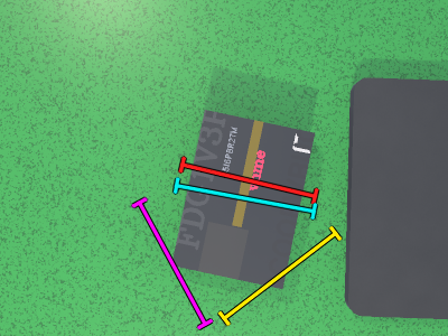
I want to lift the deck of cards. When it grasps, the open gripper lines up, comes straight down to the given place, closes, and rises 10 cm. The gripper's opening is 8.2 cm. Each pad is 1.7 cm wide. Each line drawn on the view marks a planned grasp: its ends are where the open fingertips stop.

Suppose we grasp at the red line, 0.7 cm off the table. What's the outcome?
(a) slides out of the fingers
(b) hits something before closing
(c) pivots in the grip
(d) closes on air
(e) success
e
